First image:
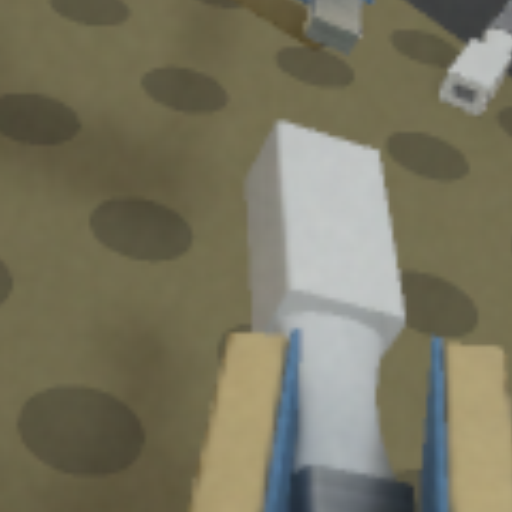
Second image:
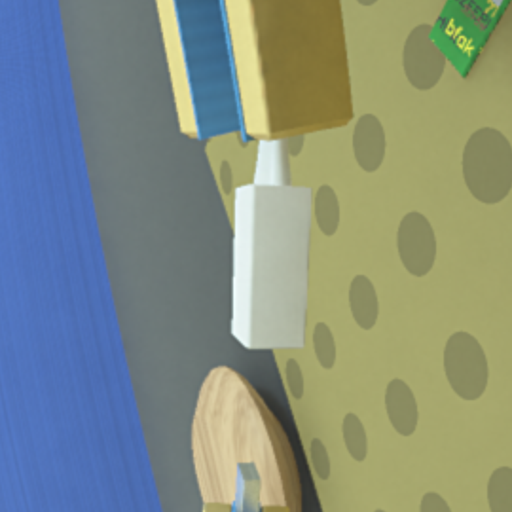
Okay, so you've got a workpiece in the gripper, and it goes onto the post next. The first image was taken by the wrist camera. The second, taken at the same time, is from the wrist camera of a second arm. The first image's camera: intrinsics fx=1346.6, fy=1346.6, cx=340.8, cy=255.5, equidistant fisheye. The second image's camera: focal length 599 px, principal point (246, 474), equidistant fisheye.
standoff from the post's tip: 21 mm
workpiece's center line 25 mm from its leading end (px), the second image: (273, 163)
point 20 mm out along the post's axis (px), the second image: (257, 350)
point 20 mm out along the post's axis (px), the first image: (319, 147)
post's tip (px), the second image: (249, 471)
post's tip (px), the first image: (331, 35)
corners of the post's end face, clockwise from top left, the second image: (237, 462), (254, 462), (261, 479), (243, 480)

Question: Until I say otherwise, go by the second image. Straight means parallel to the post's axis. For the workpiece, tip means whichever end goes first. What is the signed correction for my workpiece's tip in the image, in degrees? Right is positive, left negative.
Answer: -2.2°

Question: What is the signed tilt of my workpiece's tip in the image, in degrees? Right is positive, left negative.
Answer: 2.2°
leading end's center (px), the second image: (267, 341)

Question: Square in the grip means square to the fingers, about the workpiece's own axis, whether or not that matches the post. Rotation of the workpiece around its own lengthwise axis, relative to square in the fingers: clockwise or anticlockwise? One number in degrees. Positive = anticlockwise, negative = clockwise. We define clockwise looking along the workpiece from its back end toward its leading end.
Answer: -23.6

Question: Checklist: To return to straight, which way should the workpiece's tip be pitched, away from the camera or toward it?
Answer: The tip should be pitched 8.2° away from the camera.
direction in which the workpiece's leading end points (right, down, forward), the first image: [-0.08, -0.70, 0.71]
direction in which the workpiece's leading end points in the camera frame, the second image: [-0.03, 0.91, 0.40]
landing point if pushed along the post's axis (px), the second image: (256, 471)

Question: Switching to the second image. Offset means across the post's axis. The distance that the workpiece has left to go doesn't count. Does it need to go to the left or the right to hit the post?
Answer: left

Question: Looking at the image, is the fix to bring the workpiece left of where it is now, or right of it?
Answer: The fix is to bring it left.
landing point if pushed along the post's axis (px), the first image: (326, 44)
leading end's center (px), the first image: (312, 165)
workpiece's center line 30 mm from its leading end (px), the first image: (337, 416)

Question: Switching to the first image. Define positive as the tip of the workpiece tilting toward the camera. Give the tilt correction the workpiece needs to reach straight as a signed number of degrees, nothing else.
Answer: -2.7

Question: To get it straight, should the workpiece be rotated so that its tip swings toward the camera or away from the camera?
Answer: Away from the camera
